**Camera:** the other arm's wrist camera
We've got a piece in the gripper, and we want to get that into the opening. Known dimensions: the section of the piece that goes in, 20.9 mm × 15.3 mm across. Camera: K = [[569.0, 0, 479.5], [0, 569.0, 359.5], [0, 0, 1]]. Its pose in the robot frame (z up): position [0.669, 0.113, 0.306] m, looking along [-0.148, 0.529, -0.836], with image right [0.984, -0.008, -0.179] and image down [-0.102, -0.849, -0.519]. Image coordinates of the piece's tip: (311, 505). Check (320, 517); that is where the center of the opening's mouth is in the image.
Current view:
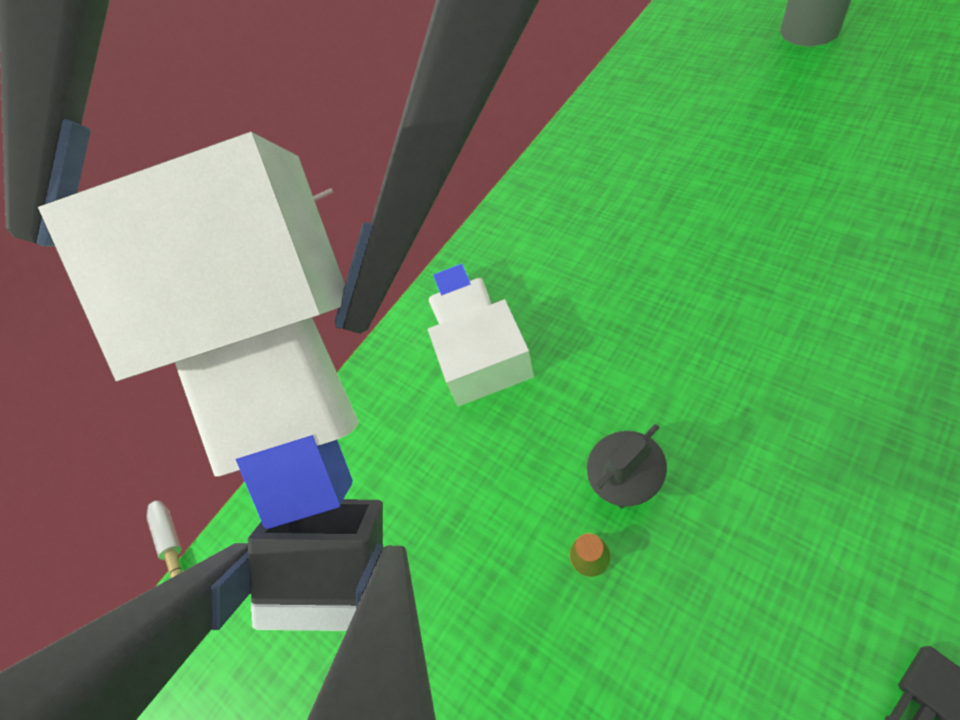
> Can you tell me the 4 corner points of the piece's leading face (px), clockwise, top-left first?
(286, 504), (352, 484), (339, 507), (267, 528)
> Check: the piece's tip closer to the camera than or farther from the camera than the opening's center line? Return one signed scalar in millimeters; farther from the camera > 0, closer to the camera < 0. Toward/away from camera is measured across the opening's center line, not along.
-2.2
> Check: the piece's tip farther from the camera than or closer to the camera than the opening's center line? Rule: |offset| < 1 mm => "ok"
Closer
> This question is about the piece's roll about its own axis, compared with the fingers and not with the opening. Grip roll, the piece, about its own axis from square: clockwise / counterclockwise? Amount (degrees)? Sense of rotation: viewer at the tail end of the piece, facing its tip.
Clockwise, 19°
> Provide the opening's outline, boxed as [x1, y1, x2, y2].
[264, 502, 369, 534]
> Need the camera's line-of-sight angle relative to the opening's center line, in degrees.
65°
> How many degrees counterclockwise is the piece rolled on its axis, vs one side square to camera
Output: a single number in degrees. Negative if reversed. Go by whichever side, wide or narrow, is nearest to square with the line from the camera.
-25
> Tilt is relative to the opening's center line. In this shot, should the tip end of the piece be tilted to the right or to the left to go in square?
It should be tilted to the left.
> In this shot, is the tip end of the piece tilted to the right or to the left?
It's tilted to the right.
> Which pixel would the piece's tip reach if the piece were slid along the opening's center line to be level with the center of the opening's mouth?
(312, 522)
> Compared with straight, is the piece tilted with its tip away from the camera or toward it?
It's tilted with its tip toward the camera.
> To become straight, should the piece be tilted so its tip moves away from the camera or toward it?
It should be tilted so its tip moves away from the camera.
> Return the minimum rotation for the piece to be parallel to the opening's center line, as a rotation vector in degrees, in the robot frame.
[-2, 13, -14]
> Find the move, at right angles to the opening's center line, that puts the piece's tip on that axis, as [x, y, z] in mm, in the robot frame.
[1.0, 1.8, -2.3]
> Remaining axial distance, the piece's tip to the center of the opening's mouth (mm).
4.8 mm
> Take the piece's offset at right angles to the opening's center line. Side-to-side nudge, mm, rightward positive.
2.1 mm
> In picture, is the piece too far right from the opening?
No
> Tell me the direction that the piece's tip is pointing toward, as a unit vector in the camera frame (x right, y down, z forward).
[0.31, 0.94, 0.17]
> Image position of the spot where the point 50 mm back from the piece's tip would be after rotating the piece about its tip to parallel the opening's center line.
(305, 321)
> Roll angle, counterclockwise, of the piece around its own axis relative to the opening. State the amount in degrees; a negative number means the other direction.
-1
